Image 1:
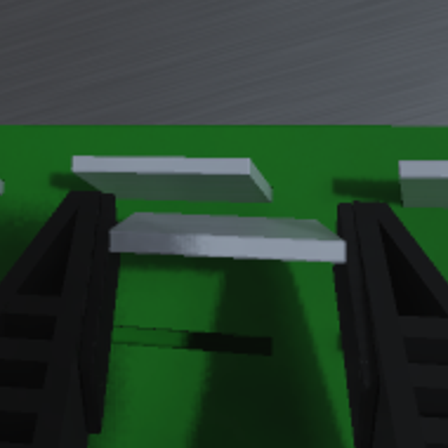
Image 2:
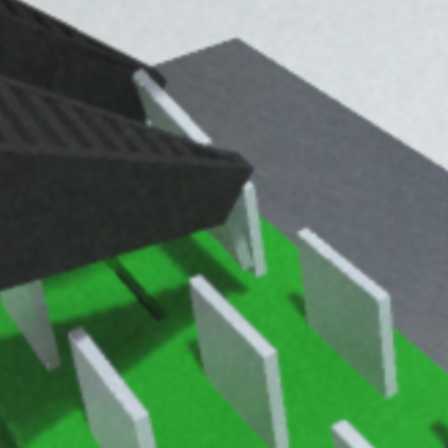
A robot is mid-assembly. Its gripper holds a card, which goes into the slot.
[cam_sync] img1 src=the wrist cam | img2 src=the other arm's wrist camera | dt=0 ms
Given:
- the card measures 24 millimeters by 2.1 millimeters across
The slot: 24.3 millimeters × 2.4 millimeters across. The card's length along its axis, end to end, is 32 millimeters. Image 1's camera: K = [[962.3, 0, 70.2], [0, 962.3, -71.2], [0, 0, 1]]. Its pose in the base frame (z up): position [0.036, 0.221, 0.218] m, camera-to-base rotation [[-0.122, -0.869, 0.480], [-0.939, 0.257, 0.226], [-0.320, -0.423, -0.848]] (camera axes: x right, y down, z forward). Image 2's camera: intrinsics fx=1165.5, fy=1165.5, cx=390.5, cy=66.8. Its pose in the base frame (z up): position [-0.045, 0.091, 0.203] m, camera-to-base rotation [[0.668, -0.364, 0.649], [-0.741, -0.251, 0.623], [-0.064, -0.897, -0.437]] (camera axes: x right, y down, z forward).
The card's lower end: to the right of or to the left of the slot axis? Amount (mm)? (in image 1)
Right, 8.5 mm

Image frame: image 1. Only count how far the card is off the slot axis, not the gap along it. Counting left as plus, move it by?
8.5 mm

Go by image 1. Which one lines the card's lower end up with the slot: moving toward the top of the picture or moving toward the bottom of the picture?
Down

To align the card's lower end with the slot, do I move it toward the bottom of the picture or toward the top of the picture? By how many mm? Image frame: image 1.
Down, 13.7 mm

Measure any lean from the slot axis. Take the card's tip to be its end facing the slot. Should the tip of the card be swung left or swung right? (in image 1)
It should be swung right.

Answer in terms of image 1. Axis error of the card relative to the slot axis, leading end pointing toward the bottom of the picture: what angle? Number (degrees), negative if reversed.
-13

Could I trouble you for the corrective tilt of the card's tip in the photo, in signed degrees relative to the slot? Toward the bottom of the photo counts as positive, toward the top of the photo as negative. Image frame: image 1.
+13°
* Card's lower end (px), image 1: (224, 223)
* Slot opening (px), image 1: (184, 339)
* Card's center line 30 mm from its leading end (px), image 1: (224, 244)
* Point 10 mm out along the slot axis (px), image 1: (167, 335)
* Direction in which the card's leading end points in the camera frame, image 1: [0.15, 0.22, 0.96]
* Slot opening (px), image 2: (135, 287)
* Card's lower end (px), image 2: (214, 230)
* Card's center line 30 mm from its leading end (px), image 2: (172, 114)
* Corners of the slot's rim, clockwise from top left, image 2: (103, 260), (114, 256), (169, 316), (157, 322)
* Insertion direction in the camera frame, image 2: [0.06, 0.90, 0.44]
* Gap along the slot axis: 10.1 mm
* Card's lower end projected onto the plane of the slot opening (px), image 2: (221, 275)
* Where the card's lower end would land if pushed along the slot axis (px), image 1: (237, 235)

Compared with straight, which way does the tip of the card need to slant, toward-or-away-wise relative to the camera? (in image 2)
Toward the camera

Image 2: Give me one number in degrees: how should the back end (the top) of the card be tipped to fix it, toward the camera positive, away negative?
-14°

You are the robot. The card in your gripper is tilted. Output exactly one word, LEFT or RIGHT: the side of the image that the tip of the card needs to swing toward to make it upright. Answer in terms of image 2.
LEFT

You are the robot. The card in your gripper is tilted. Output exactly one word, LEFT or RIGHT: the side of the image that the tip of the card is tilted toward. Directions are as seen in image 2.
RIGHT
